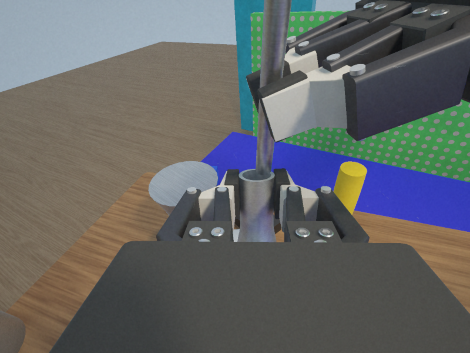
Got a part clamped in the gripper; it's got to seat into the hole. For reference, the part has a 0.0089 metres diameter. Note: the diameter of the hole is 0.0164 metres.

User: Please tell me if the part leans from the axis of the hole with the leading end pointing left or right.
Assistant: left
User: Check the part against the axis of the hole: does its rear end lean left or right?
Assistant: right
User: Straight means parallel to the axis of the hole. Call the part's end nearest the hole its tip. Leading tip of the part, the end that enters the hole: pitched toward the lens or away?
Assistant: Away
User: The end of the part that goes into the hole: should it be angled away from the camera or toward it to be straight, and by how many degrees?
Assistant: Toward the camera, 27°
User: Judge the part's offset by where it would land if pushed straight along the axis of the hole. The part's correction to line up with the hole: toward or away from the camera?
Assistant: Toward
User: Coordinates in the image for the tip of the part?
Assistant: x=263, y=169
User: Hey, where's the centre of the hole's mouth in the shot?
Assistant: x=256, y=174
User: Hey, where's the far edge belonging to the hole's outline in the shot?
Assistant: x=256, y=169
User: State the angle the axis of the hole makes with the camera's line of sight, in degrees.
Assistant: 69 deg
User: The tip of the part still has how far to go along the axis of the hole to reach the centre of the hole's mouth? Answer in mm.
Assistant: 2.1 mm
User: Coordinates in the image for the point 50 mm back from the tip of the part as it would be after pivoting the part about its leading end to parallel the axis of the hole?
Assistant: x=264, y=75
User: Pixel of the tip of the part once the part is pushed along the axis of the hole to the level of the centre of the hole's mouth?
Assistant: x=263, y=172
